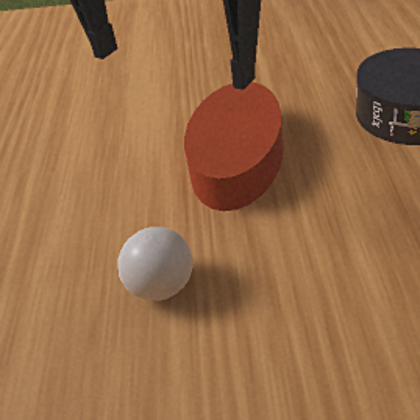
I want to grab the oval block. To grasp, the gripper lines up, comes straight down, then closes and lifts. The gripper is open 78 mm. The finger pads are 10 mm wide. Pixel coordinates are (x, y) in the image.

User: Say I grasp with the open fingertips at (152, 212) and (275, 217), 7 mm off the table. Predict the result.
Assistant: The fingers miss it, and close on air.
